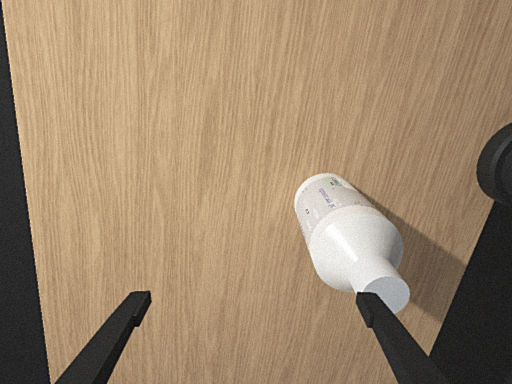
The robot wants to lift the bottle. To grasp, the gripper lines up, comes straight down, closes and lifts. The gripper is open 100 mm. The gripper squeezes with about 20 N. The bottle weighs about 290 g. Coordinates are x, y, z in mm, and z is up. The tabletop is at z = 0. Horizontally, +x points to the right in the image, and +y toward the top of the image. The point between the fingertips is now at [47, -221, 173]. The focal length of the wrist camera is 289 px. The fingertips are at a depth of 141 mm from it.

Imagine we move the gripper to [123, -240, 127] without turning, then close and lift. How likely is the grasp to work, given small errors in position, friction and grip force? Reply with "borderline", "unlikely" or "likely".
likely
